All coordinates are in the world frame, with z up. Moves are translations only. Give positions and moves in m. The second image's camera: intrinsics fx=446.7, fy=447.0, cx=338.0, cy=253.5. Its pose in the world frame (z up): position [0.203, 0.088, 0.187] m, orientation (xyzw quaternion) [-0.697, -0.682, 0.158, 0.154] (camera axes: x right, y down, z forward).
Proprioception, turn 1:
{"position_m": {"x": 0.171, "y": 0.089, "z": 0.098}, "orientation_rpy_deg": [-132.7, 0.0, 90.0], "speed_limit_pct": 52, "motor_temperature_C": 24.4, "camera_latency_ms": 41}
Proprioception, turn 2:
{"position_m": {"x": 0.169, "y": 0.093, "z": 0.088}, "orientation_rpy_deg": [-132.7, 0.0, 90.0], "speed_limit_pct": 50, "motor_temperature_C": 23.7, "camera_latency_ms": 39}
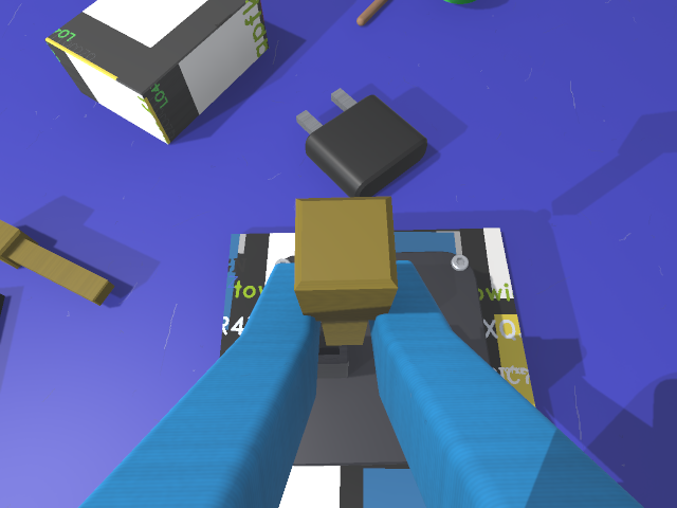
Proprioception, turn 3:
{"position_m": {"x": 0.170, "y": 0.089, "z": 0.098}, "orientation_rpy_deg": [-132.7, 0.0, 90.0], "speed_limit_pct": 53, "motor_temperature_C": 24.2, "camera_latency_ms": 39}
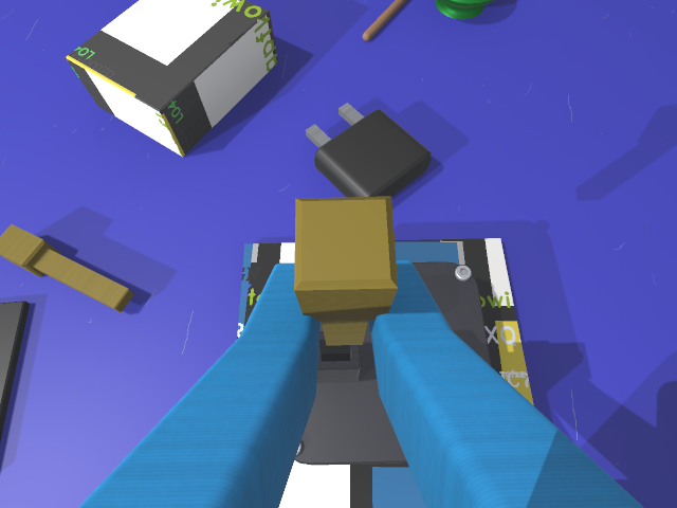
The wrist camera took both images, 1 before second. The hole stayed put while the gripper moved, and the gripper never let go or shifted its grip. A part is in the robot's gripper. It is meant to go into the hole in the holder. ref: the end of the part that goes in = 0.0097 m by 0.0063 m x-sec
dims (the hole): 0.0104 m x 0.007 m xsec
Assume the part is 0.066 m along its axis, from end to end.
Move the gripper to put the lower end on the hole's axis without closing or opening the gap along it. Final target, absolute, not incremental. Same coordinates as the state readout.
{"x": 0.170, "y": 0.086, "z": 0.098}
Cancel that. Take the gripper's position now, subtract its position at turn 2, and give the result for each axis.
{"x": 0.001, "y": -0.004, "z": 0.010}
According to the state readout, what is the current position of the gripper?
{"x": 0.170, "y": 0.089, "z": 0.098}
